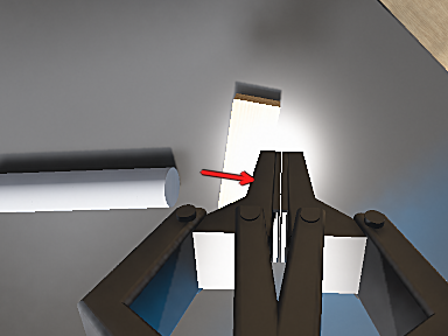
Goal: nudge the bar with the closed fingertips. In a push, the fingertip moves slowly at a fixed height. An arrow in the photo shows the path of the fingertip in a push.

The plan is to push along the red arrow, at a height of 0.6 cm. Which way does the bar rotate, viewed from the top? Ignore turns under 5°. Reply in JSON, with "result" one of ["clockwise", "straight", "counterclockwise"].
{"result": "counterclockwise"}
